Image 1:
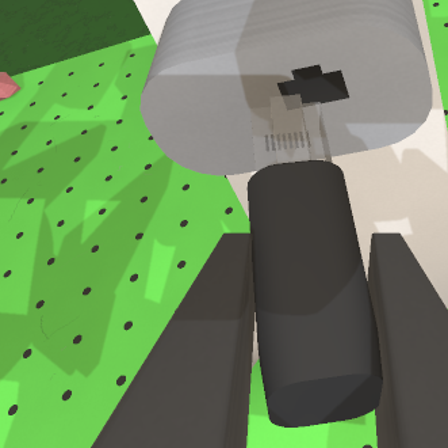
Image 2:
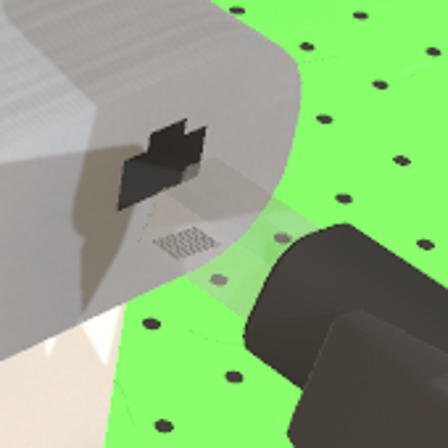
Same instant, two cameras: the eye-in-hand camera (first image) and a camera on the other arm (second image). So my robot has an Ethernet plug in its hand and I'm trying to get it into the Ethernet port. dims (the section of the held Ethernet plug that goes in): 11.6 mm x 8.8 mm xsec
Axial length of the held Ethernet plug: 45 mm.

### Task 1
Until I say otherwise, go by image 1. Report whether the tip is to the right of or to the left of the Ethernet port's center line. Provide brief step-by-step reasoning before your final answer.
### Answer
Tip at [285, 117], Ethernet port at [313, 90]
Gap along the axis ≈ 7.5 mm
Pushed straight in, it lands at [287, 88]
Its miss has a component of 26.5 px to the left
Scale that way ≈ 5.56 px/mm
Offset = 26.5 / 5.56 = 4.8 mm
So: left
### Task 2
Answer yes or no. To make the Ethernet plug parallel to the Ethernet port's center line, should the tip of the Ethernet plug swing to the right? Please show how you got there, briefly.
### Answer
Tip at [285, 117]
30 mm back along its center line: [308, 283]
If it were straight, that would be at [277, 279]
The difference has a component of 31.2 px to the right
At about 7.62 px/mm, that's 31.2 / 7.62 = 4.1 mm
Its rear end leans asin(4.1 / 30) = 8° that way, so its tip points to the left
So: yes
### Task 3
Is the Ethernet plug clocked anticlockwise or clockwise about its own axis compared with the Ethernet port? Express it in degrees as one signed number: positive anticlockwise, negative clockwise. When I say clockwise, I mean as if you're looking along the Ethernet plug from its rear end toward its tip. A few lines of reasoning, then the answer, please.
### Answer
Across its tip, its midline runs from [251, 121] to [319, 114]
Matched to the Ethernet port, that would run from [253, 127] to [318, 108]
So it's rolled about 15° clockwise
So: -15
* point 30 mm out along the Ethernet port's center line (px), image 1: [314, 232]
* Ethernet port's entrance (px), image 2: [161, 168]
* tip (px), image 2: [181, 205]
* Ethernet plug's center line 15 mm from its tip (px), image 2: [294, 284]
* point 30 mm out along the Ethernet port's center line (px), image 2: [368, 320]
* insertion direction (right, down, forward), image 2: [-0.57, -0.54, 0.62]
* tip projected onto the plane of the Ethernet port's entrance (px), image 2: [132, 168]
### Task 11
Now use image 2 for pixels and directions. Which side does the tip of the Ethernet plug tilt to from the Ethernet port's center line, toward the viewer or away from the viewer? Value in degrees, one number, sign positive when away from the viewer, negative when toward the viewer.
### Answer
-8
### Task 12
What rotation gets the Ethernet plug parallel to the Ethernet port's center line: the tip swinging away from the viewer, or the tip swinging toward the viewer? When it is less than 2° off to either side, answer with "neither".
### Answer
away
